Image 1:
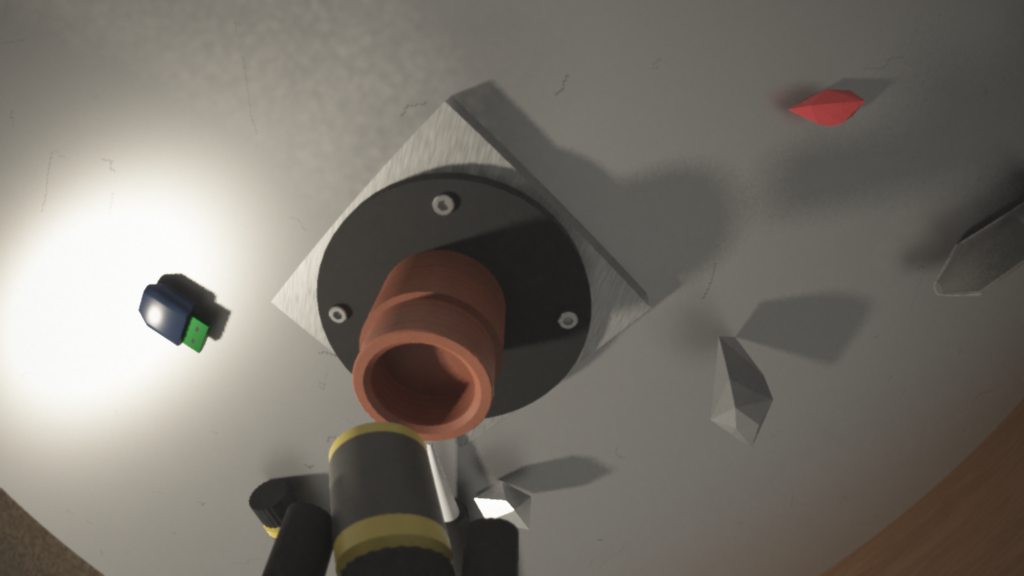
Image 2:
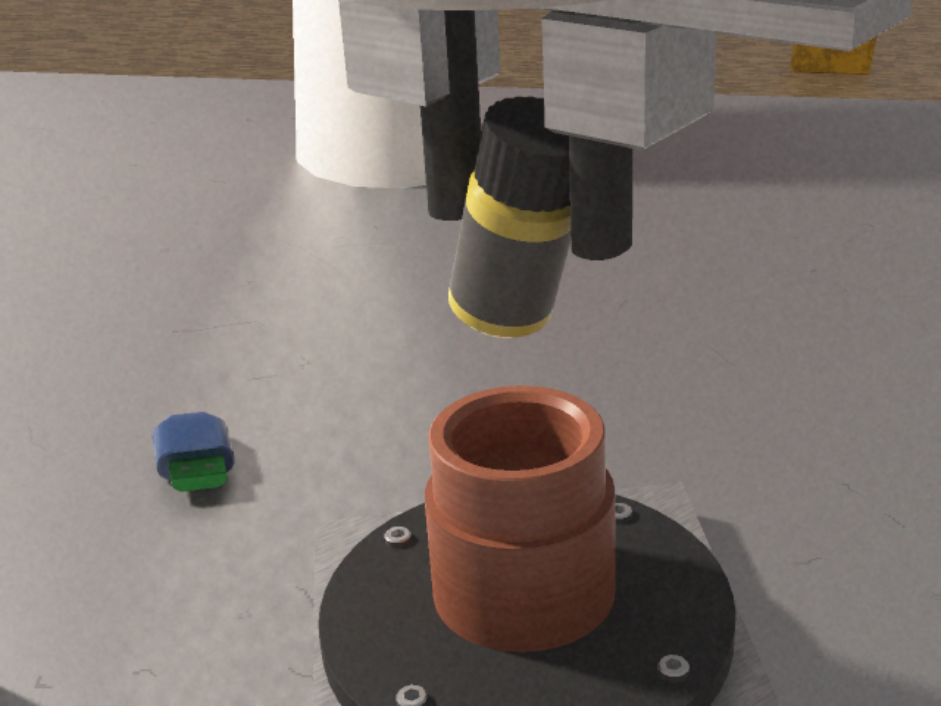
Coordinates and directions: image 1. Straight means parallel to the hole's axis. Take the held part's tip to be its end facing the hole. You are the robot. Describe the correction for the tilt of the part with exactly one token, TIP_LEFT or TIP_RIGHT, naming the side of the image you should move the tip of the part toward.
TIP_RIGHT

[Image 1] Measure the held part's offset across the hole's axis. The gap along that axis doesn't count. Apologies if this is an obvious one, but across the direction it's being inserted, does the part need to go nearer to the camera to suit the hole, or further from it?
further

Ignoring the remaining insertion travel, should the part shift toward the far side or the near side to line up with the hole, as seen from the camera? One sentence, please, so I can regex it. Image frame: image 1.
It should shift toward the far side.

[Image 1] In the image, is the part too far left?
Yes

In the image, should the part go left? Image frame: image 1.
No
